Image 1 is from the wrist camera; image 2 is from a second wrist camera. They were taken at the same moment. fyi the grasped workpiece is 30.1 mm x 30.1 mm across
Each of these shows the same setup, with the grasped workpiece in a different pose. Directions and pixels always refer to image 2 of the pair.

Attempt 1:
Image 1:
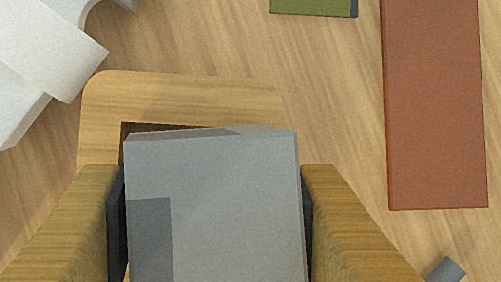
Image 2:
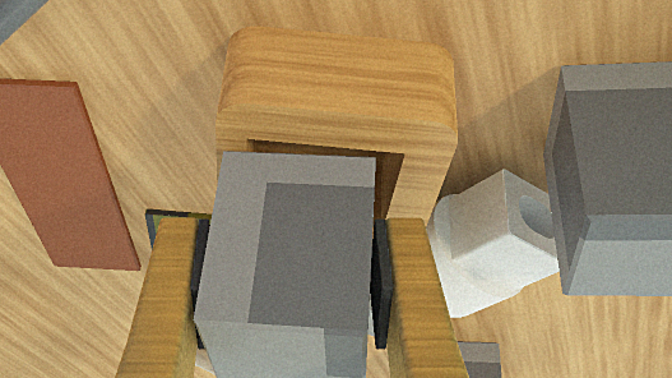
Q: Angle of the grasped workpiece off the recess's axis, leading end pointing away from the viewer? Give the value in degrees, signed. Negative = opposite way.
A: -1.4
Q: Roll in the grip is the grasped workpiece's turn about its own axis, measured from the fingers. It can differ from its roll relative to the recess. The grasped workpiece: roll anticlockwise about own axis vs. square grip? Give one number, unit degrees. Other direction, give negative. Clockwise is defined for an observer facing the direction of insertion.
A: +3.6
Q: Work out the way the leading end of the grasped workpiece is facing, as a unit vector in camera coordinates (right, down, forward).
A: [0.10, -0.82, 0.56]

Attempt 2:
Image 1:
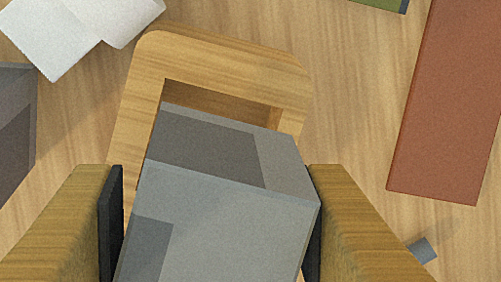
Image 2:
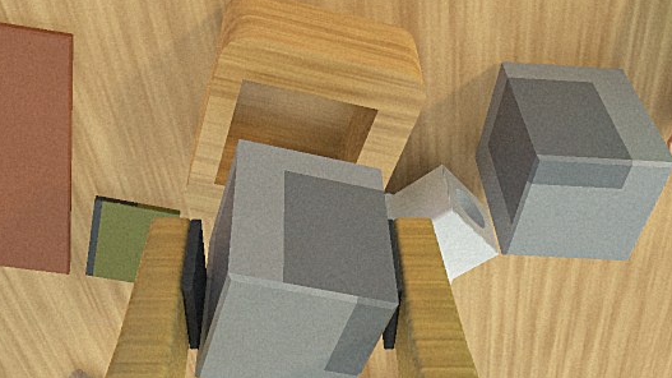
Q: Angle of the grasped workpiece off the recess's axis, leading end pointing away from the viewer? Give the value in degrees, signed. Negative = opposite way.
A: -0.1
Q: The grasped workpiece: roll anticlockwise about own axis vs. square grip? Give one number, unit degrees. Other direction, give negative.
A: -15.1
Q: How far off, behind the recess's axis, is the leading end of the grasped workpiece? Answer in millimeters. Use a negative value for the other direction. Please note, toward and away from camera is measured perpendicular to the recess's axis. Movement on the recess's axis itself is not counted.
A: +0.1
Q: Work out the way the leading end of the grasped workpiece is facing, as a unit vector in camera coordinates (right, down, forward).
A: [0.00, -0.65, 0.76]

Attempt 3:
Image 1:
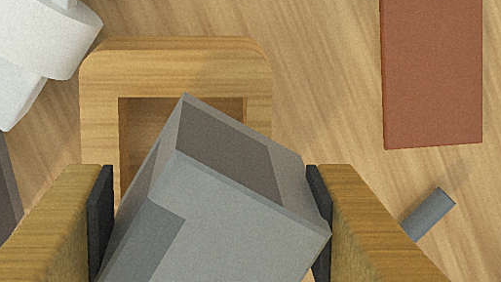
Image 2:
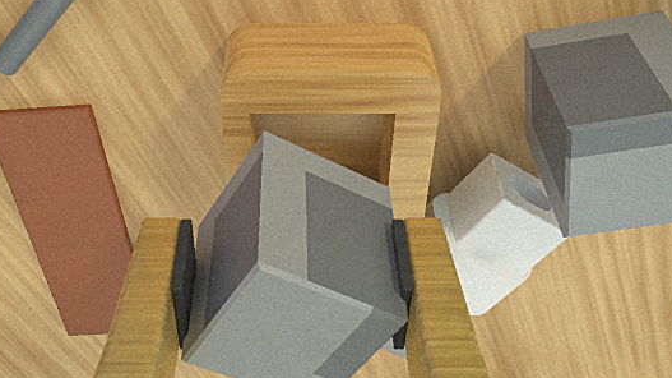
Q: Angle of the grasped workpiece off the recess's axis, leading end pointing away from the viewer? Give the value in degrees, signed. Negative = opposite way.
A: 0.0
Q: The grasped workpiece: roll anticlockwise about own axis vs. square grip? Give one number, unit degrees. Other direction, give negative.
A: -29.7
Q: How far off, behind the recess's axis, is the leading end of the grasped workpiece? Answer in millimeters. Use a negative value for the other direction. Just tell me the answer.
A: -0.2
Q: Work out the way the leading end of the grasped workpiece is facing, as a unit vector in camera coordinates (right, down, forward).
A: [0.00, -0.63, 0.77]

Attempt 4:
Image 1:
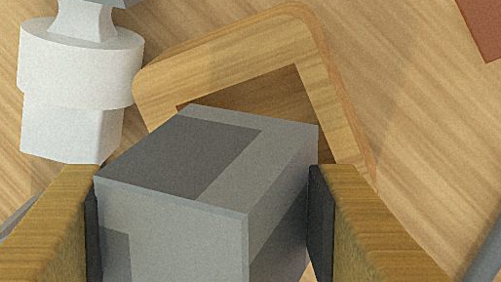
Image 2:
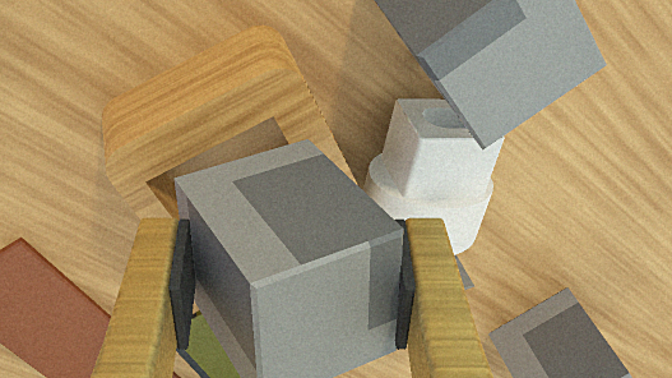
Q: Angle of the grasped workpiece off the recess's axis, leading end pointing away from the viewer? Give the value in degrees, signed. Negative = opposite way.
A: +1.3
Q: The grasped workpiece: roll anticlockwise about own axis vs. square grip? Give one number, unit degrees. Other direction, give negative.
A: +2.0
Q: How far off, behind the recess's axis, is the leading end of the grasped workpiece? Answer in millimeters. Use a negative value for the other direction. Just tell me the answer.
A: -3.0
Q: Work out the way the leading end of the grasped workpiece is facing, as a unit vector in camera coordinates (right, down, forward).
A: [-0.46, -0.47, 0.75]
